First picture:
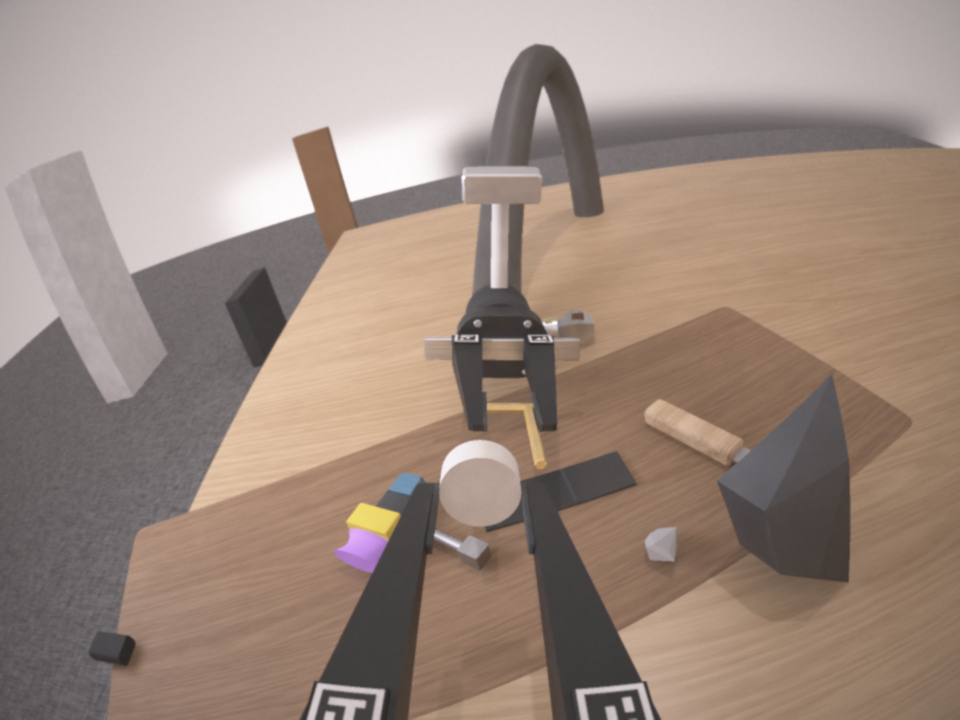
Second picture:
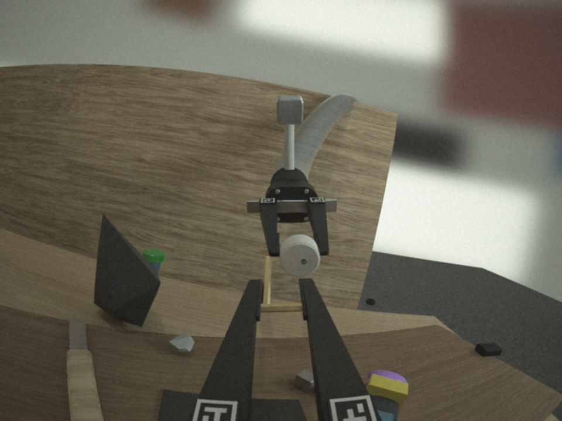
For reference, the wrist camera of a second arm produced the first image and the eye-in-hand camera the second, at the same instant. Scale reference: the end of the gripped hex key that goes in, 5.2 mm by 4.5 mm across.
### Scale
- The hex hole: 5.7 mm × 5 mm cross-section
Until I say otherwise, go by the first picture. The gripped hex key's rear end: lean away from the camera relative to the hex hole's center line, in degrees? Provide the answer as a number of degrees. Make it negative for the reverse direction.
1
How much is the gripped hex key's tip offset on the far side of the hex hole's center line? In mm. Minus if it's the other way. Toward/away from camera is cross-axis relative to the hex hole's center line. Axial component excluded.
-1.0
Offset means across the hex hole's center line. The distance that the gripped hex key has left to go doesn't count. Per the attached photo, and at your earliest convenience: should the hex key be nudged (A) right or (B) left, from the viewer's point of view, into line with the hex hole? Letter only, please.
B
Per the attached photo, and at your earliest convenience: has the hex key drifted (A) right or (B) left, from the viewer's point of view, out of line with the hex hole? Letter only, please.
A
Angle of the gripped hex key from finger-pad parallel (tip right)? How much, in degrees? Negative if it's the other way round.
0
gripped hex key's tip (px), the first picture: (540, 464)
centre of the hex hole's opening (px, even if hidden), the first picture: (473, 474)
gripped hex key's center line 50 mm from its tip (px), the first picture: (530, 416)
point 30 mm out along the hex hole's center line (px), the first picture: (474, 441)
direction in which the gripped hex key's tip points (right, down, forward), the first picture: [0.00, 0.29, -0.96]
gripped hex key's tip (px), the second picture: (268, 258)
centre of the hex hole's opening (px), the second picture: (303, 261)
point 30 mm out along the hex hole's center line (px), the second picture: (307, 282)
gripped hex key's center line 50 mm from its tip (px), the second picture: (266, 297)
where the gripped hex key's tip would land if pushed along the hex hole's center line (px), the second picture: (268, 258)
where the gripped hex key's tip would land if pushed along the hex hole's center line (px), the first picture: (540, 465)
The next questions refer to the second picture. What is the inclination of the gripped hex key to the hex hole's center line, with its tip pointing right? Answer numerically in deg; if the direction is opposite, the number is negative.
0
